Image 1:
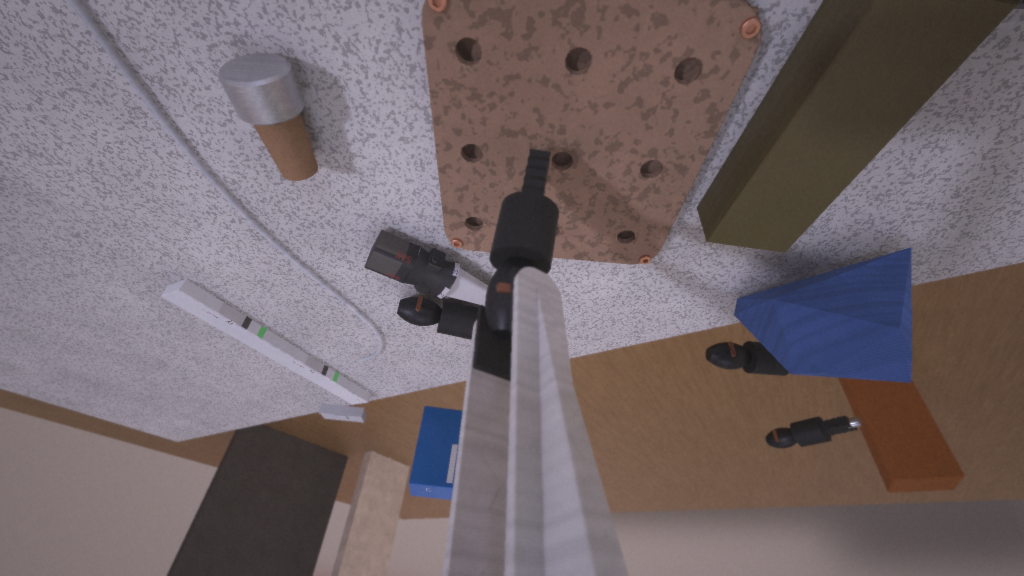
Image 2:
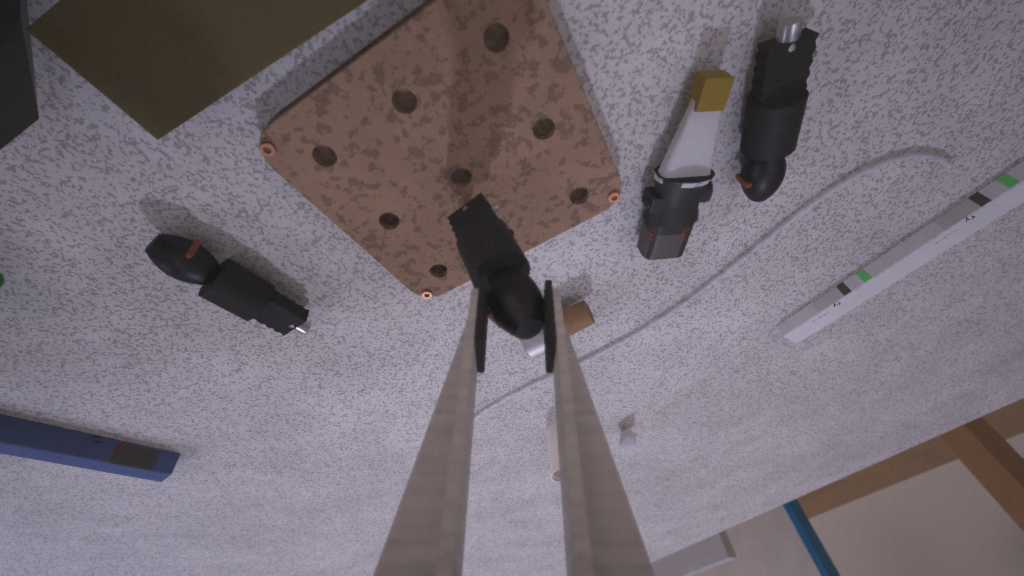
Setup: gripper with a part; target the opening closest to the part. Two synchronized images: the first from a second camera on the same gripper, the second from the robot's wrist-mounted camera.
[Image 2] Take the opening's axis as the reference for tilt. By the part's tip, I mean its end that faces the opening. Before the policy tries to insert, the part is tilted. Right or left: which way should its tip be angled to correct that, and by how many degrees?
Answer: Right, 13 degrees

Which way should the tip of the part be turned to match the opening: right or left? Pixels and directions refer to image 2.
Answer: Right

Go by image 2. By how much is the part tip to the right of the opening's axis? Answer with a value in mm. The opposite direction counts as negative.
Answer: 0.4

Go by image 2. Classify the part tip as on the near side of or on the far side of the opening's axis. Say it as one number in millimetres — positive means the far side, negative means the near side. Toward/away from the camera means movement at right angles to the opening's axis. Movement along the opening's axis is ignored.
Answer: 9.4

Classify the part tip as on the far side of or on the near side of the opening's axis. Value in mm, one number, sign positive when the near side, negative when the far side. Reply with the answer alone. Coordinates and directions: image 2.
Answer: -9.4

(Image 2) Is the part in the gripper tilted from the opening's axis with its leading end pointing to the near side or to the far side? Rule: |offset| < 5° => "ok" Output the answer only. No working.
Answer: ok

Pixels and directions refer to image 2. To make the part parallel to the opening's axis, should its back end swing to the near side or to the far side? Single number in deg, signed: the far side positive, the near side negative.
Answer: 1
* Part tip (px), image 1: (540, 155)
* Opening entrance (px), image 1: (561, 161)
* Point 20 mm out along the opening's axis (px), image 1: (561, 196)
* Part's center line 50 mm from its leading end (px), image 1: (517, 275)
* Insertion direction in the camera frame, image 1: [0.07, -0.79, 0.61]
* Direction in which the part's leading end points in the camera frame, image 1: [0.17, -0.89, 0.43]
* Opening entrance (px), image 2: (462, 177)
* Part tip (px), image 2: (465, 204)
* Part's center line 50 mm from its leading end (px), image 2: (506, 284)
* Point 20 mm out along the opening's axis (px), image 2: (464, 206)
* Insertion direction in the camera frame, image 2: [-0.13, -0.71, 0.70]
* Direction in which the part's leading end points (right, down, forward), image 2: [-0.34, -0.66, 0.67]
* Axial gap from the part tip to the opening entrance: 3.9 mm
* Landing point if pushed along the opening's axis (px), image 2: (464, 198)
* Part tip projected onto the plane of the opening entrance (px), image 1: (540, 149)

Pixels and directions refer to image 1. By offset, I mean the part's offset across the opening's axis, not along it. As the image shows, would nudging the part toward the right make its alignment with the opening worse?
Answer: No

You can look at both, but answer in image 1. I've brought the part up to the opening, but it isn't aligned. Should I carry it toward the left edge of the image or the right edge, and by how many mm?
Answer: The right edge, 7.9 mm
